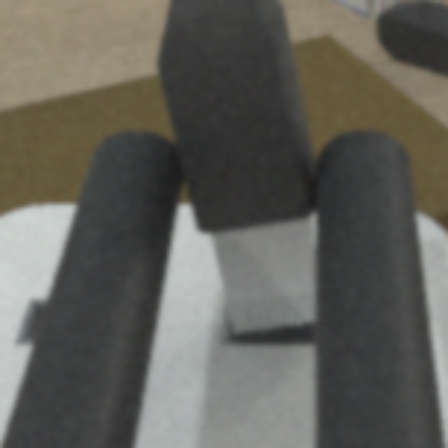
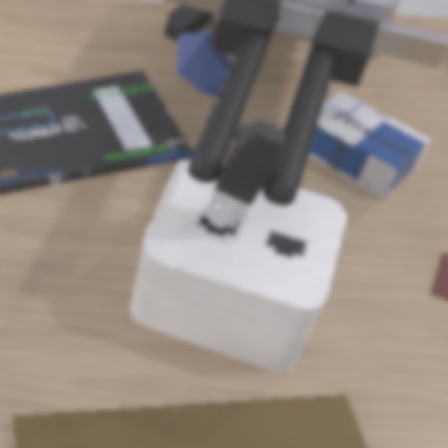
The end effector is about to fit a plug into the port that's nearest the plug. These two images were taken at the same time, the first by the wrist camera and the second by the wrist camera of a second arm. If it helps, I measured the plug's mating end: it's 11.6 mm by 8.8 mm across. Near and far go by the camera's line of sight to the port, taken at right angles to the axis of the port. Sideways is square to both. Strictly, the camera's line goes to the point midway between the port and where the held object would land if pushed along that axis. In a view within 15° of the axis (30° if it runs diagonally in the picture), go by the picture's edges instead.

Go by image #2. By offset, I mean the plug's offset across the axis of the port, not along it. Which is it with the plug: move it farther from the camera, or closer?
Move it closer to the camera, 0.9 mm.
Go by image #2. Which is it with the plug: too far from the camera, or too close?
Too far from the camera, 0.9 mm.
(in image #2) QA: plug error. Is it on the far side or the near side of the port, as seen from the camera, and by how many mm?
Far side, 0.9 mm
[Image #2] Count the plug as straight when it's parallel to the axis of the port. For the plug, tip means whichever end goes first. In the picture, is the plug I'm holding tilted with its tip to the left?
Yes
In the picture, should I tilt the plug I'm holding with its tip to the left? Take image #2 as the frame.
No
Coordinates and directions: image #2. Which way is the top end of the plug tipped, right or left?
It's tipped right.
